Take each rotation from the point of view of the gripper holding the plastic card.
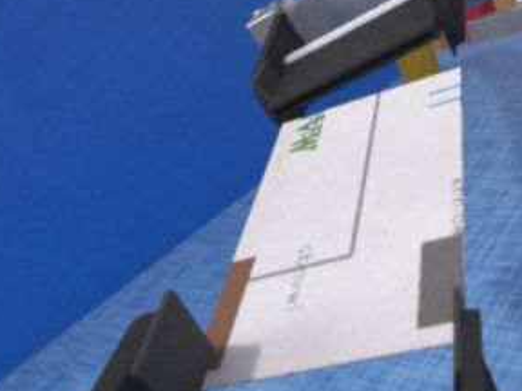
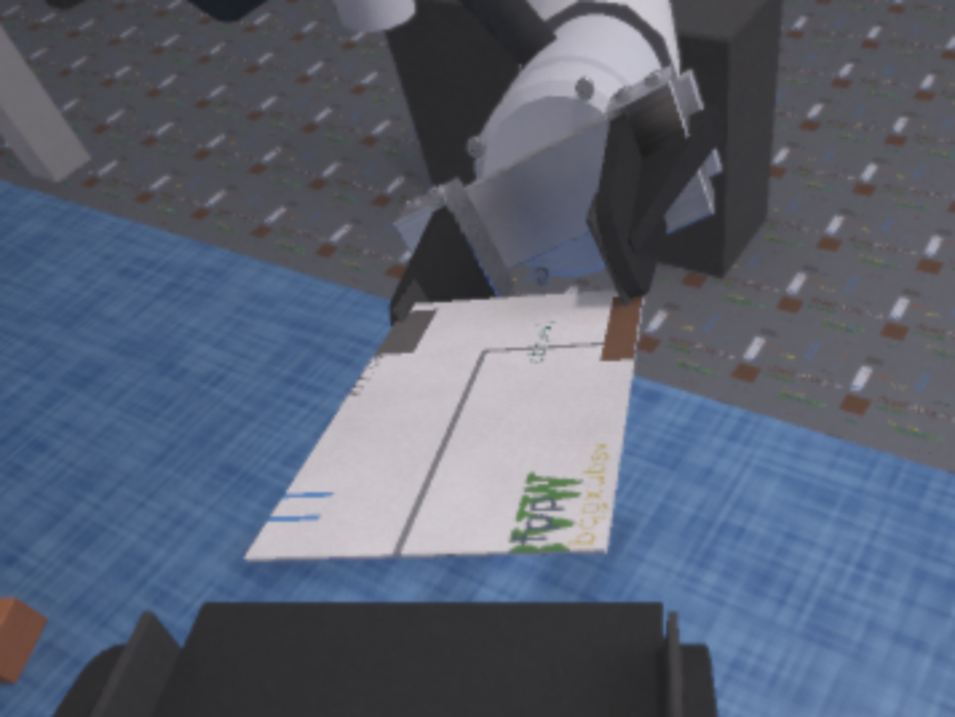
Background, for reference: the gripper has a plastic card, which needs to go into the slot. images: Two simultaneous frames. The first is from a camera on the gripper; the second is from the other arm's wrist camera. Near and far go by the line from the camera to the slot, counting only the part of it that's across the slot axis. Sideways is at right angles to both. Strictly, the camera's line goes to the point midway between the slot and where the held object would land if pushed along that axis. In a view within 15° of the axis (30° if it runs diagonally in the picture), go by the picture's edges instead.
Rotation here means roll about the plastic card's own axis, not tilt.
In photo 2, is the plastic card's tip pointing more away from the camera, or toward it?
Toward
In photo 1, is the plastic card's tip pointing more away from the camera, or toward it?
Away
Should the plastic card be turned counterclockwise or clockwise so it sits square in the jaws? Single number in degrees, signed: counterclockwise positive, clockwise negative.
-18
